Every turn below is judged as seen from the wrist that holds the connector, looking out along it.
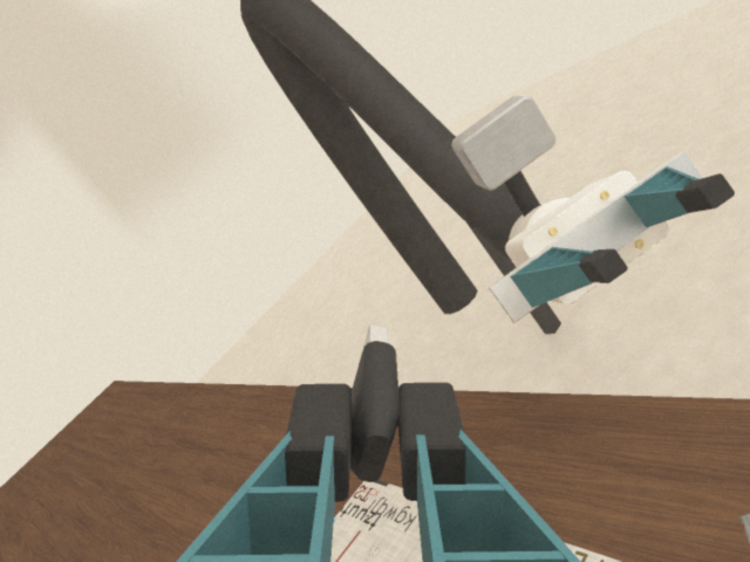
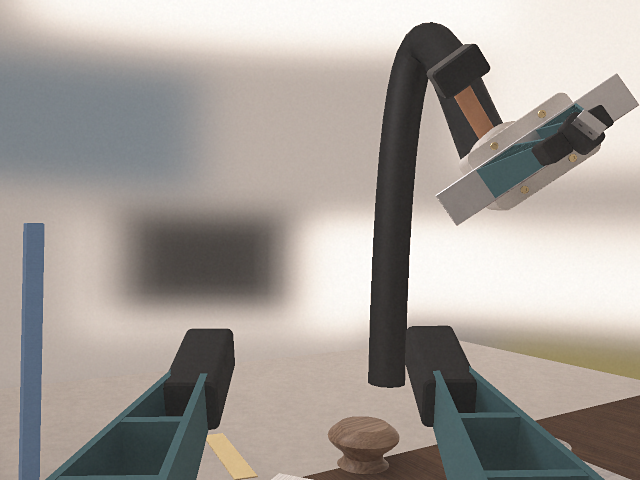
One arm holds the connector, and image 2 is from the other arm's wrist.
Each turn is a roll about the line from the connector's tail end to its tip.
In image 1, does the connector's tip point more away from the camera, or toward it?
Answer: away
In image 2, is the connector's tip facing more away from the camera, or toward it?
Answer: toward
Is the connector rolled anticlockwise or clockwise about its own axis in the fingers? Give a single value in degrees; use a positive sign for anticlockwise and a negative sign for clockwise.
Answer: -14
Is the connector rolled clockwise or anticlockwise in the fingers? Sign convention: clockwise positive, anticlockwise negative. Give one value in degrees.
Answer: +14
